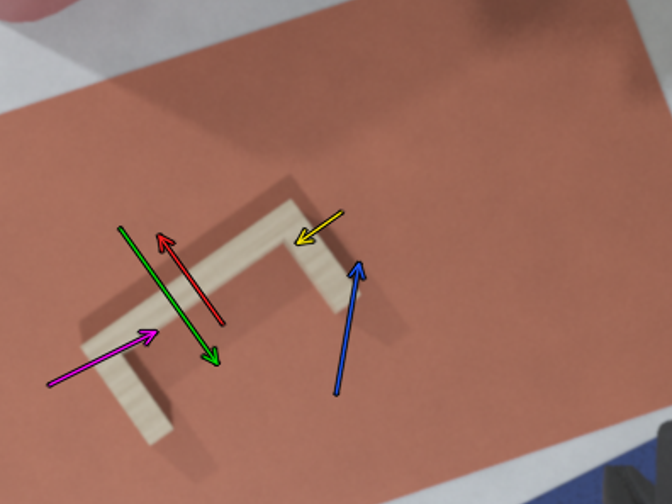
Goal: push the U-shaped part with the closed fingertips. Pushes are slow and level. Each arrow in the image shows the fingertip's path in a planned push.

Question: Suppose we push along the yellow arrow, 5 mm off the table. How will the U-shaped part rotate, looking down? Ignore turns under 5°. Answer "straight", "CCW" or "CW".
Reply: straight

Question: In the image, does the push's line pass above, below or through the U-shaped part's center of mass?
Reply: Through it

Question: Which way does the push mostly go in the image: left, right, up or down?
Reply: left

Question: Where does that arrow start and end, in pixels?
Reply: From [341, 212] to [297, 243]
